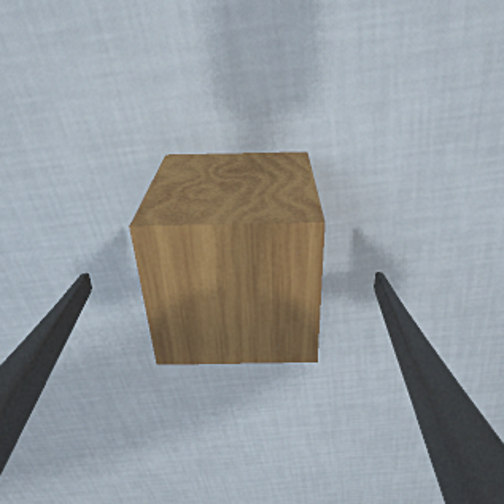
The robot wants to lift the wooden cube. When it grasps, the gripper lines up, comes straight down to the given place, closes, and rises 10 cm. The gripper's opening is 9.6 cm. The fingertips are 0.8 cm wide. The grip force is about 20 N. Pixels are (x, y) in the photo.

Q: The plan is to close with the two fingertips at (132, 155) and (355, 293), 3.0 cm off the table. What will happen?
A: It slips out as the fingers close.
